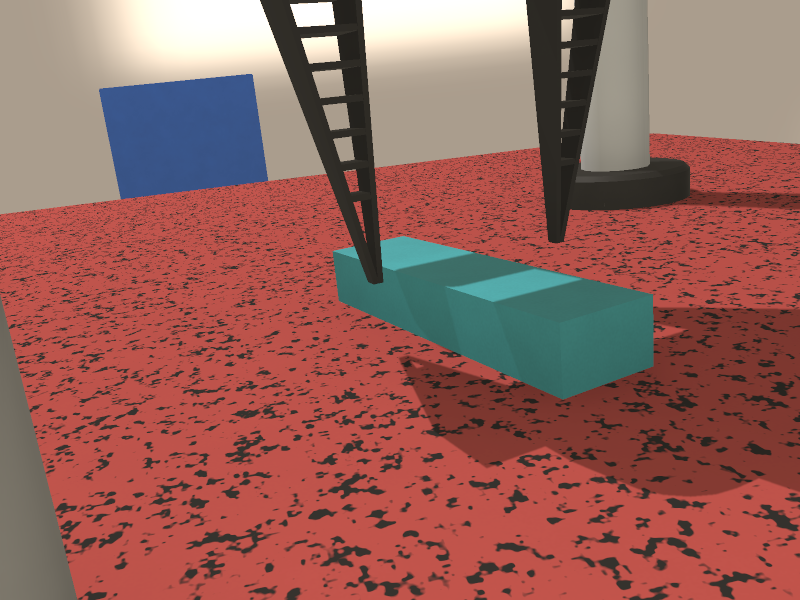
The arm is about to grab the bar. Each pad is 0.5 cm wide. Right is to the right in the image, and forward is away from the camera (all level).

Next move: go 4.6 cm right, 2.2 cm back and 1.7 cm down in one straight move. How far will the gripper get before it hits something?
About 2.8 cm
